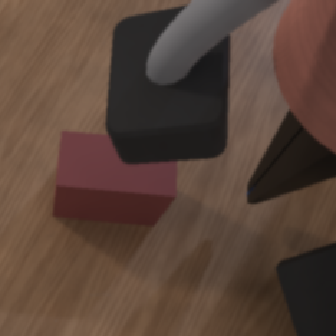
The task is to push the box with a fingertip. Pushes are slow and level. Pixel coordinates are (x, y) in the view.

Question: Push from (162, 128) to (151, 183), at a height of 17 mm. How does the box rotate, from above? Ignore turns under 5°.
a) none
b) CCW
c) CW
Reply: c
